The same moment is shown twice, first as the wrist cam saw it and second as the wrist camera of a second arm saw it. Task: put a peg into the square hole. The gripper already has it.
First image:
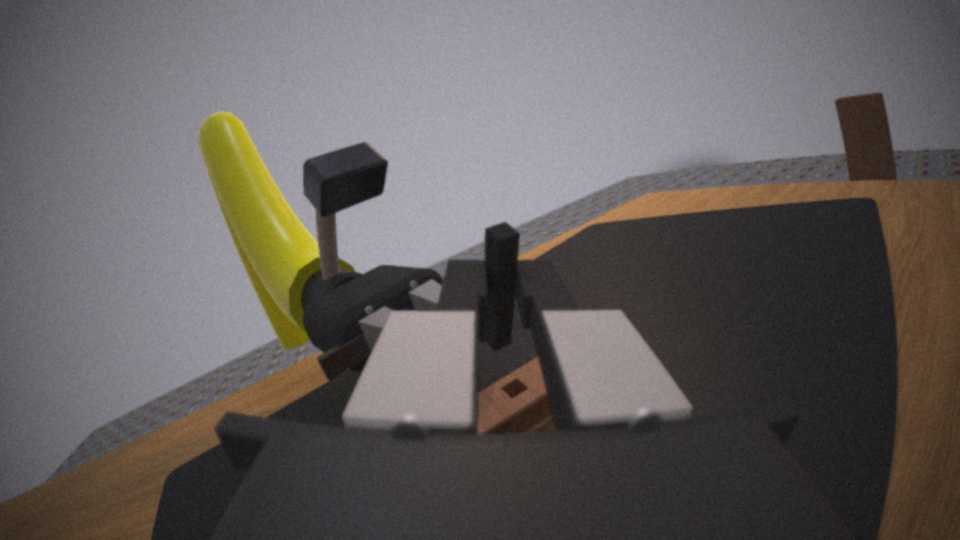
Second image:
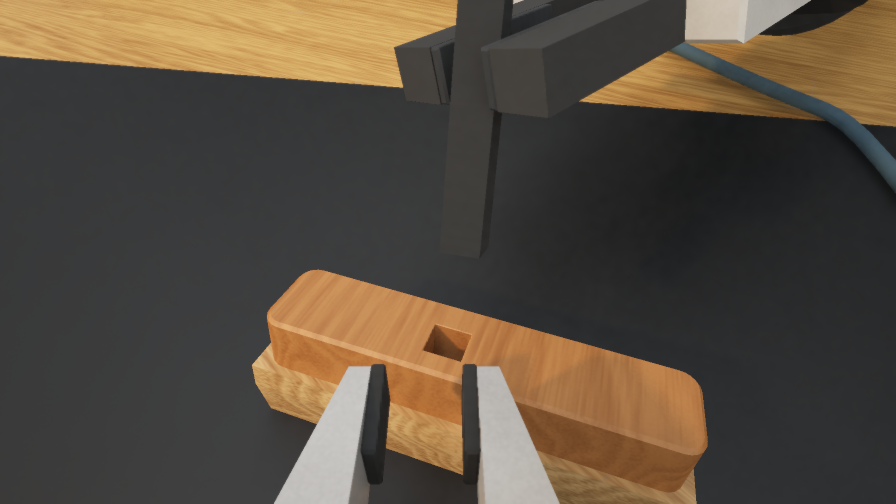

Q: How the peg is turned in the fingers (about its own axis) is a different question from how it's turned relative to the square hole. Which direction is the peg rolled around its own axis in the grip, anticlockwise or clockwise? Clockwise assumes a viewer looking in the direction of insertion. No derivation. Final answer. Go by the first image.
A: Anticlockwise
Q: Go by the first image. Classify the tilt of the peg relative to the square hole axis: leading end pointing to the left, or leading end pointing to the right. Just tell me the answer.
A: Left
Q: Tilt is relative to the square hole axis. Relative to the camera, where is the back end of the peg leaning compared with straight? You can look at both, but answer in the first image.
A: Toward the camera
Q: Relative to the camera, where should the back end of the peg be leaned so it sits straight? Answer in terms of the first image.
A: Away from the camera
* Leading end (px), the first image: (497, 341)
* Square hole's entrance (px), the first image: (514, 388)
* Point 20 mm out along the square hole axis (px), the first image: (505, 356)
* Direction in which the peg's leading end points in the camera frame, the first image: [0.00, 0.78, 0.63]
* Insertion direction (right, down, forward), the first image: [0.24, 0.86, 0.45]
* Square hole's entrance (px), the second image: (447, 341)
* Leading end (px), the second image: (464, 249)
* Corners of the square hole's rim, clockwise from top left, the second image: (435, 324), (471, 334), (460, 361), (422, 349)
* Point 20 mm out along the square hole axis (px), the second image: (455, 277)
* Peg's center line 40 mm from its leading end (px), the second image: (482, 40)
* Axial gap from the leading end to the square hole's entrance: 29 mm
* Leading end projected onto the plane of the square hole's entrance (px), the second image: (451, 347)
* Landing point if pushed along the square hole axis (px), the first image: (510, 388)
